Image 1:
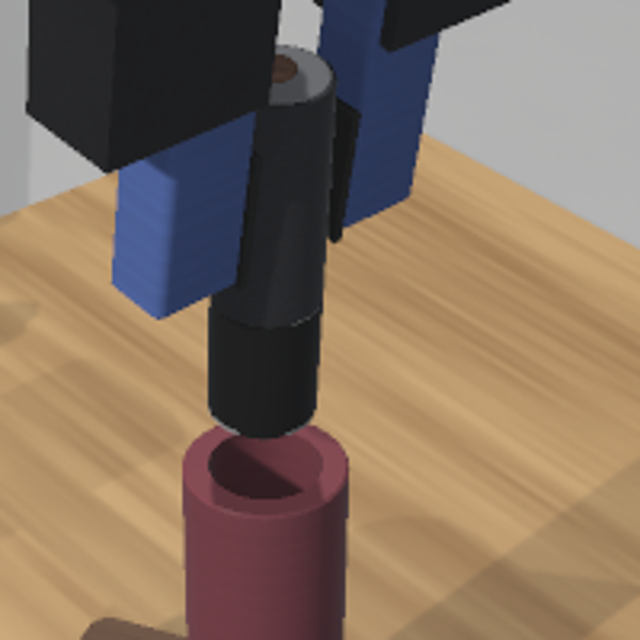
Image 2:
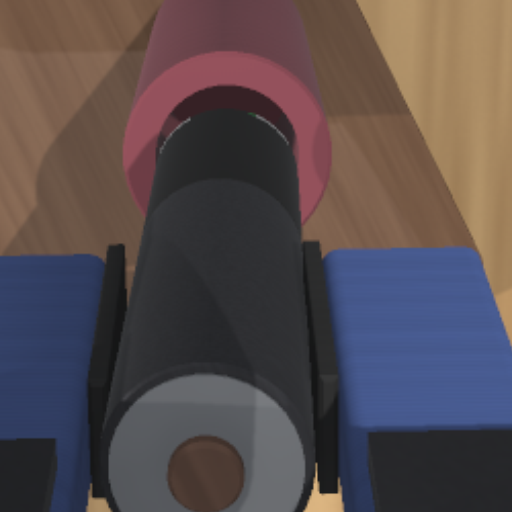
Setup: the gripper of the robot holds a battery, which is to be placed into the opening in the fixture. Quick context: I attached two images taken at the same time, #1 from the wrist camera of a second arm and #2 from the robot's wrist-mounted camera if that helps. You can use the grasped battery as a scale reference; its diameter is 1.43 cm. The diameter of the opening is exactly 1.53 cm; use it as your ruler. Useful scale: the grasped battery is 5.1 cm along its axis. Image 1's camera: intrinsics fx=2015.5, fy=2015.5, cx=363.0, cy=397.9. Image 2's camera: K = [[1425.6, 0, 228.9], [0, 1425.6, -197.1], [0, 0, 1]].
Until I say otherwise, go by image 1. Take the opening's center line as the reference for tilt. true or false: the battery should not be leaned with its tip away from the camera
true
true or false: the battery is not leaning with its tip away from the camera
false
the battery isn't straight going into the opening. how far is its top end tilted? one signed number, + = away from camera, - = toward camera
-4°
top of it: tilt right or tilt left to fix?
left
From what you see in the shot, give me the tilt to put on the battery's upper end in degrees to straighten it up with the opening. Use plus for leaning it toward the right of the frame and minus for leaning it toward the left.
-2°
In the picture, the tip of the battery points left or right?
left
